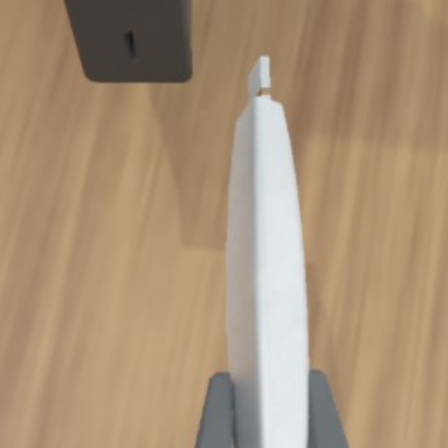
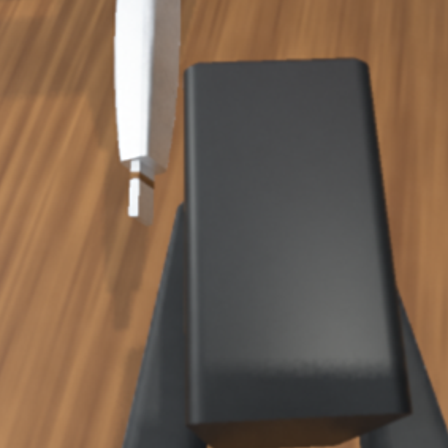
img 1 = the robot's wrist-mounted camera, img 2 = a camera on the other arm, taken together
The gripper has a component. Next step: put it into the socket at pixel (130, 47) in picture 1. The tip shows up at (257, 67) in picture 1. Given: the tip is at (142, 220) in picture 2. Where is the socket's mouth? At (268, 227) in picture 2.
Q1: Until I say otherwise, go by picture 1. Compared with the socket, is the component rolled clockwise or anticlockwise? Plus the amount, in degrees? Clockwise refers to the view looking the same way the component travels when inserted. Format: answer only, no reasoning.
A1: Clockwise, 25°

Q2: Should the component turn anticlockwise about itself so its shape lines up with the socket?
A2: Yes

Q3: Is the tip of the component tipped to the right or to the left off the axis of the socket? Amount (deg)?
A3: Right, 1°

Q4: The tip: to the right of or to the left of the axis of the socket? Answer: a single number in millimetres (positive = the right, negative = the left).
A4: 22

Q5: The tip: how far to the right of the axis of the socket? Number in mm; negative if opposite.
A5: 22

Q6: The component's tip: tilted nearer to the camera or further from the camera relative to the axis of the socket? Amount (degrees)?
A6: Nearer, 1°
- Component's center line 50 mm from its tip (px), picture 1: (266, 326)
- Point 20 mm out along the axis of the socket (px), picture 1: (126, 139)
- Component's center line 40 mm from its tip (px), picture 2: (148, 34)
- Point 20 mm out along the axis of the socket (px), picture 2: (262, 125)
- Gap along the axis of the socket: 3 mm
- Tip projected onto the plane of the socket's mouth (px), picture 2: (141, 235)
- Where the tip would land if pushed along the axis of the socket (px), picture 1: (256, 55)

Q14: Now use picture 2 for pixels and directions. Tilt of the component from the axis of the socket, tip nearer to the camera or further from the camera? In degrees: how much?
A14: Nearer, 1°

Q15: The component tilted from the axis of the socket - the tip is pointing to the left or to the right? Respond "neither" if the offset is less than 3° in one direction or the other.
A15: neither
